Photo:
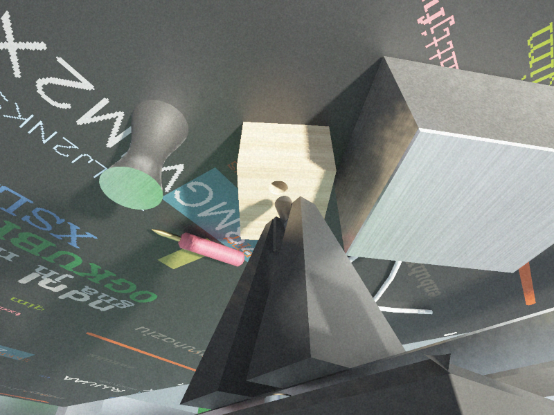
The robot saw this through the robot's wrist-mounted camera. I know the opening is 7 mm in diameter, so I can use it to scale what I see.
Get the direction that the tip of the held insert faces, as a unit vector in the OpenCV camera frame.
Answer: [-0.22, -0.51, 0.83]

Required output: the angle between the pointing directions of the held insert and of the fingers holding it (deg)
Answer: 21

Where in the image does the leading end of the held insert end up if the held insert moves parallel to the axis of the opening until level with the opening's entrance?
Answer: (283, 190)

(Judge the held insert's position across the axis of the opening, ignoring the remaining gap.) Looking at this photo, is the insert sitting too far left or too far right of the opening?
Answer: It's sitting too far right.

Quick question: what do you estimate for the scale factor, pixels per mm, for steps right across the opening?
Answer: 2.5

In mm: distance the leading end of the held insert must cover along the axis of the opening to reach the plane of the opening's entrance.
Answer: 6.9 mm

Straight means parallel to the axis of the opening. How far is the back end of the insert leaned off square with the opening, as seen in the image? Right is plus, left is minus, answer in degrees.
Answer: 14°

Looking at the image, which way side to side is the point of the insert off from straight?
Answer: Left

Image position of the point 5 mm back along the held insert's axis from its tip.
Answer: (286, 210)

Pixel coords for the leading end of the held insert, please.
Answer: (283, 203)

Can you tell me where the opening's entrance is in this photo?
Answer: (278, 187)

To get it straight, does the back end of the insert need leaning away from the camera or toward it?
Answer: Away from the camera

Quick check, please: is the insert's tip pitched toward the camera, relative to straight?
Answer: No

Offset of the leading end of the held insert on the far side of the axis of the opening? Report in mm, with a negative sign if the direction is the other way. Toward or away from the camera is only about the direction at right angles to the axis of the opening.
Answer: 1.6

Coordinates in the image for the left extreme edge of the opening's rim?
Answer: (269, 187)

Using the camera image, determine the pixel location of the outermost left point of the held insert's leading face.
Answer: (274, 204)
